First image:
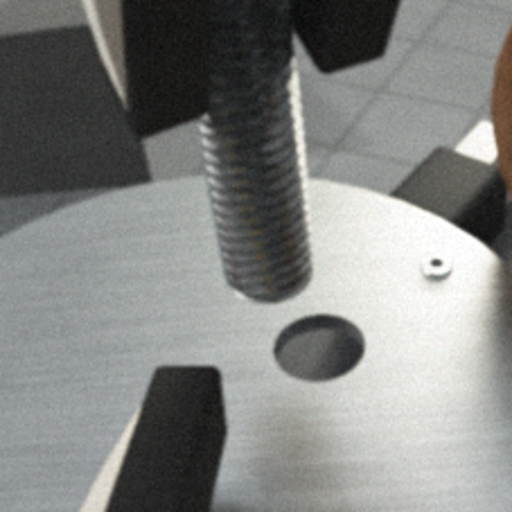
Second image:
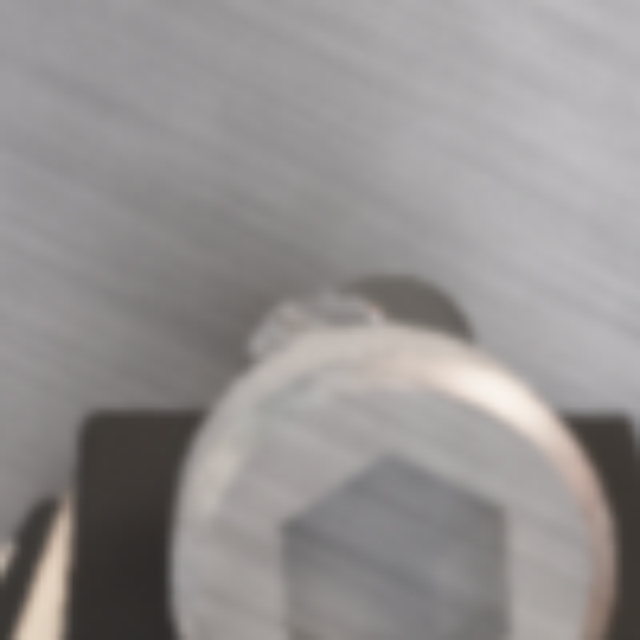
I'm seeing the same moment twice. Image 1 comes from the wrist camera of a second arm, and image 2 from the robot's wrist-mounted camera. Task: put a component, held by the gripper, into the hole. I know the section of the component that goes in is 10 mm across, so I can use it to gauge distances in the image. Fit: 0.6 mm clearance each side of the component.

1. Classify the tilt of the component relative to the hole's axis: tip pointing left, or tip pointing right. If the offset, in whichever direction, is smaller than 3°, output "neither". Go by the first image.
neither

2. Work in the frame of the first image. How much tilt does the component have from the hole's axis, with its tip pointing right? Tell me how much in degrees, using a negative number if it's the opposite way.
-0.5

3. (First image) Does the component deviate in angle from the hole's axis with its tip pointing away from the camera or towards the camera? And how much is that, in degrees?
away, 1.3°

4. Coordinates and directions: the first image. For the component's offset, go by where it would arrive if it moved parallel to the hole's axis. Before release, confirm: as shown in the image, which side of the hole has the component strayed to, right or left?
Left

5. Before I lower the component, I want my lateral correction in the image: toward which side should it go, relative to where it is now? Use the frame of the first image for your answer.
The right.

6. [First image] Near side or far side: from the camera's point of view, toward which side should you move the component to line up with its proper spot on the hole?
Far side
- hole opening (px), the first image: (319, 346)
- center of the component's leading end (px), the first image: (269, 274)
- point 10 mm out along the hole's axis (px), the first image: (312, 286)
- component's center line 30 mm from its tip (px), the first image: (237, 36)
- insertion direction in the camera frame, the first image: [0.02, 0.61, 0.79]
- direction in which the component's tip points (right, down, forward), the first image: [0.01, 0.59, 0.81]
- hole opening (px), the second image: (390, 362)
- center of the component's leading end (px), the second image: (326, 377)
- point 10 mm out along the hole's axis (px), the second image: (403, 380)
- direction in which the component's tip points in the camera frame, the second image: [0.00, -0.22, 0.98]
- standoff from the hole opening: 13.6 mm
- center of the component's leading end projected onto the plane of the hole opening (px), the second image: (316, 353)
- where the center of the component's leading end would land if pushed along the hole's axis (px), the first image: (282, 358)
